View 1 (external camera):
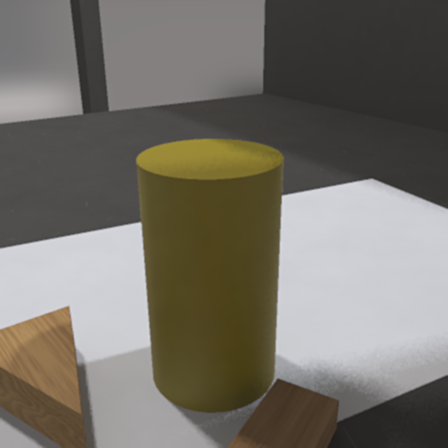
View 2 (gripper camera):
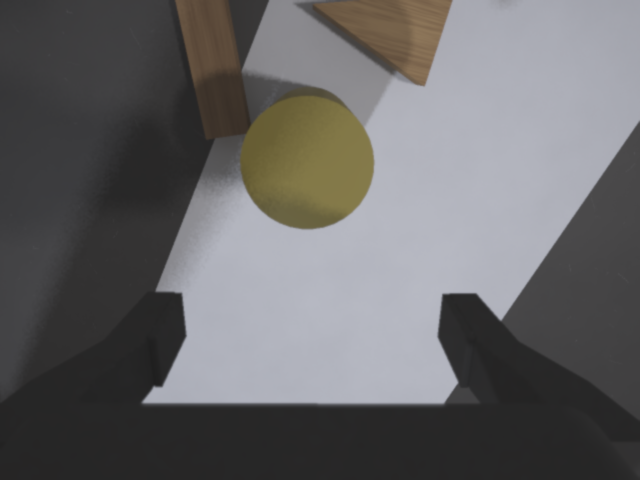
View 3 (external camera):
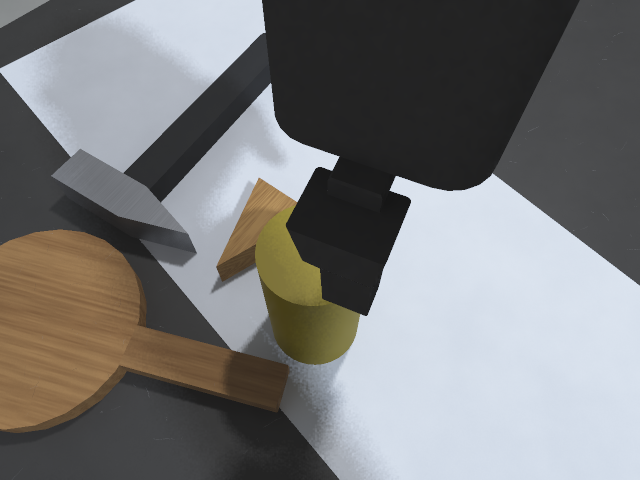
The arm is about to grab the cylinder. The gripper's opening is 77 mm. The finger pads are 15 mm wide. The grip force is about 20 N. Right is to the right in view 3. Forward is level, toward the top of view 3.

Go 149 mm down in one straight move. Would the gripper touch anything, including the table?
Yes
